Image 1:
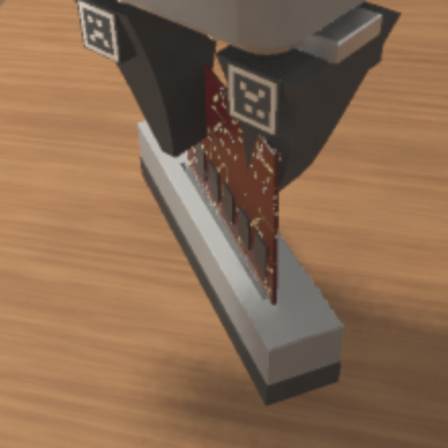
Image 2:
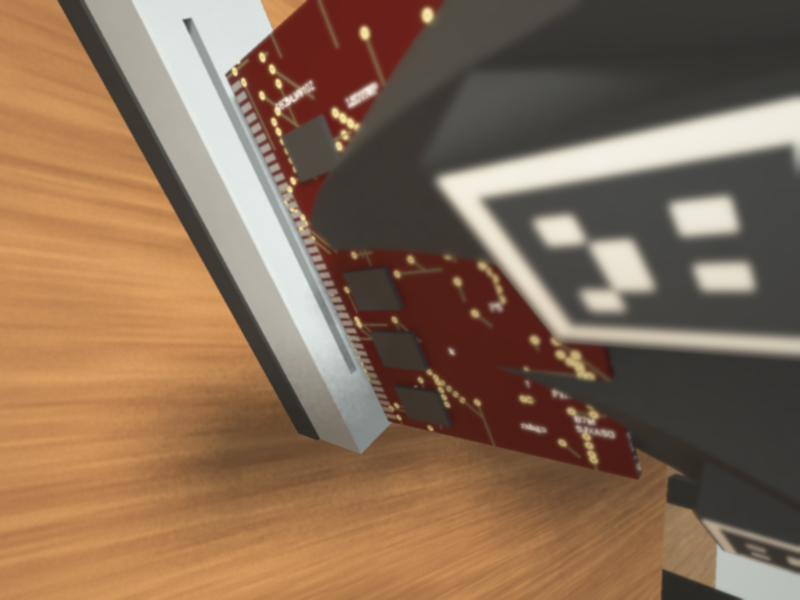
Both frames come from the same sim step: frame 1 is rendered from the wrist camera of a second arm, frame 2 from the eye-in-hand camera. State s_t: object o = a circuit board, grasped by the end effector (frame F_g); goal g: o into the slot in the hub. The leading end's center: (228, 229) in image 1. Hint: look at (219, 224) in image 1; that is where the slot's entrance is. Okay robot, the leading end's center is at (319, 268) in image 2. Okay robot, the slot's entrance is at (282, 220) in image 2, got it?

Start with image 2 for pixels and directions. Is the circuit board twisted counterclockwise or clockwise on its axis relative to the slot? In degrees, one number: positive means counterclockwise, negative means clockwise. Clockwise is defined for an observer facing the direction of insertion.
-1
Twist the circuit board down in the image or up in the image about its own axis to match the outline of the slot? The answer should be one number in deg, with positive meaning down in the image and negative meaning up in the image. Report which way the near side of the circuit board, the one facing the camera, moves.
1
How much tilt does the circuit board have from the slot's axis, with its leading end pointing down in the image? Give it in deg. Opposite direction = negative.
3
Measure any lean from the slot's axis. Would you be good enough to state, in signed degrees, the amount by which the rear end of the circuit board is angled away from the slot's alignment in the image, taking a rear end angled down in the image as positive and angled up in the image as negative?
-3°
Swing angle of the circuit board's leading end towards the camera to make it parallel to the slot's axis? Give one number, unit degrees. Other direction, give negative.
1
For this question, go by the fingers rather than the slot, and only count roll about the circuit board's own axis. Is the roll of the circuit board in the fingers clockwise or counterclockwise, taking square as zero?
Clockwise
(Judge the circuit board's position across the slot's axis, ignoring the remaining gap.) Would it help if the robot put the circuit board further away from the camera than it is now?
No
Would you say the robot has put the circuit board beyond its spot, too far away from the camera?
Yes
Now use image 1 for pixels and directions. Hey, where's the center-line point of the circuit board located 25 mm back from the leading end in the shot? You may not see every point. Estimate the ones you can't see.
(225, 173)
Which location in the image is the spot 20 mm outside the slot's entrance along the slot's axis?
(218, 183)
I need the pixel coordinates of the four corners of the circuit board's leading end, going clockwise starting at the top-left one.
(190, 171), (193, 170), (274, 300), (270, 302)
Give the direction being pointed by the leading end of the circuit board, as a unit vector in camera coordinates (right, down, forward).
[0.09, 0.75, 0.65]
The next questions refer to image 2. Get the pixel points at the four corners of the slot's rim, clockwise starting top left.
(185, 27), (195, 25), (354, 364), (348, 369)
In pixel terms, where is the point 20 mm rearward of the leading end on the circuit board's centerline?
(378, 259)
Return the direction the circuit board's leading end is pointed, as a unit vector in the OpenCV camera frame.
[-0.68, 0.02, 0.73]
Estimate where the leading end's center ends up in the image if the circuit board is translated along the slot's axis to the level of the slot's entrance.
(299, 269)
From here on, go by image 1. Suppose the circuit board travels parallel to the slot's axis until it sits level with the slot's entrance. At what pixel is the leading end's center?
(228, 244)
